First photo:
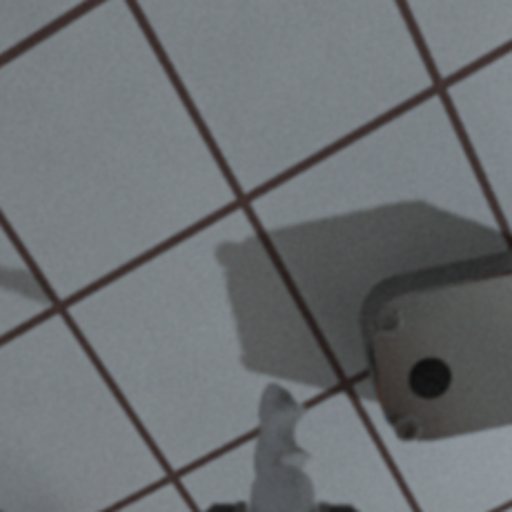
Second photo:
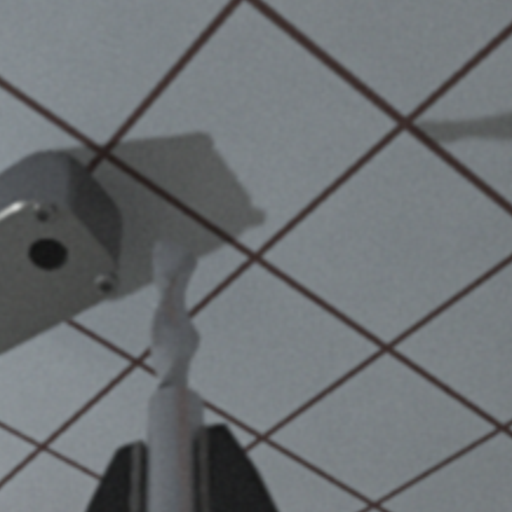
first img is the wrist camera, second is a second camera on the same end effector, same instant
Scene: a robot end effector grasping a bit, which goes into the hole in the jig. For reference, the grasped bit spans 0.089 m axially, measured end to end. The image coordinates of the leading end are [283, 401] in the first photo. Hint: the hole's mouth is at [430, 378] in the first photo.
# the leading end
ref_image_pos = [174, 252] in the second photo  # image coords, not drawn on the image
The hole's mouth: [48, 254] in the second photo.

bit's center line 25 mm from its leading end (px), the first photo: [282, 440]
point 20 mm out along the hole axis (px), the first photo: [445, 403]
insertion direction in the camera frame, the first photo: [-0.03, -0.33, 0.94]
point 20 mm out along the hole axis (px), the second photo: [39, 301]
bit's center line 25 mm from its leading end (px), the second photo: [175, 320]
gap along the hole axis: 17.3 mm
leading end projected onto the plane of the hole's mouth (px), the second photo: [174, 212]
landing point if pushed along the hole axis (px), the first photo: [283, 379]
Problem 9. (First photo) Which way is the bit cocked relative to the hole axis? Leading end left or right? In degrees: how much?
0.1° right
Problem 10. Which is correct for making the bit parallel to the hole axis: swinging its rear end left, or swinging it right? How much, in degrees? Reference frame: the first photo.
0.1° right
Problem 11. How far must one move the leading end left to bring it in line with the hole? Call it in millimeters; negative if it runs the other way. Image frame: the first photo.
-34.2
